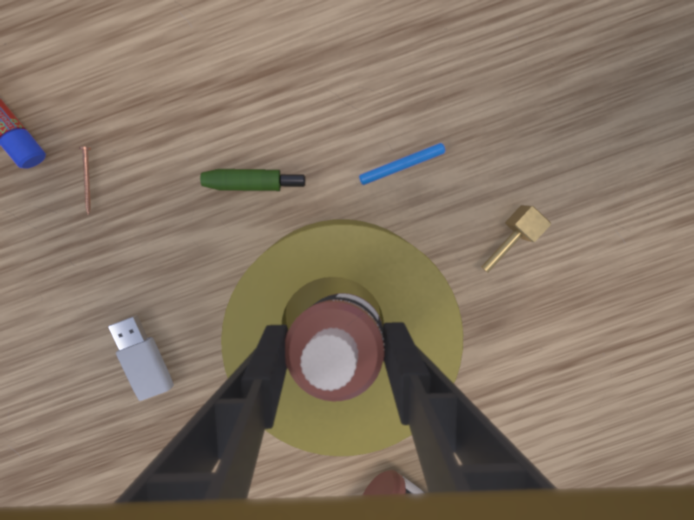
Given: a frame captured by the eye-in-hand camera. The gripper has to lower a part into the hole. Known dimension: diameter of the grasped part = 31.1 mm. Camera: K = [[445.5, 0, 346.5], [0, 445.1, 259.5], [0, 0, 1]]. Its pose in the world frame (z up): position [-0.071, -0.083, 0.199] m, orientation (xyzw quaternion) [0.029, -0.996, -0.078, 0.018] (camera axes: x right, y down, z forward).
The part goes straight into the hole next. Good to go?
No. Swing the part's rear end 6° to the right and 8° away from the viewer, pivoting on its leading end. Move the part 3.9 mm to the left. Then push it straight in.

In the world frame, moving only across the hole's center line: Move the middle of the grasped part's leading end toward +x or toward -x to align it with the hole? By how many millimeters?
+x, 3.9 mm

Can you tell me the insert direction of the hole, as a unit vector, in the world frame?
[0.00, 0.00, -1.00]

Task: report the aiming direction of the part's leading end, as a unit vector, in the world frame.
[-0.12, 0.14, -0.98]

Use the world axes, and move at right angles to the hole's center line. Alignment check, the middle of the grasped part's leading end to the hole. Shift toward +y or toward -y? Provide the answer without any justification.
-y
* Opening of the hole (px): (332, 327)
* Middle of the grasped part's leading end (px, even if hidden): (342, 332)
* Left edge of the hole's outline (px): (281, 329)
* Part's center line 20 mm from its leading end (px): (337, 343)
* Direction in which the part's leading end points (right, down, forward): [0.08, -0.01, 1.00]
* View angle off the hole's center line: 18°
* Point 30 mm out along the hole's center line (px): (332, 355)
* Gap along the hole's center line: 4.6 mm
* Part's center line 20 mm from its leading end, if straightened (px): (344, 351)
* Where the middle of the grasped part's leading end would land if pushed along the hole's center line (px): (342, 329)
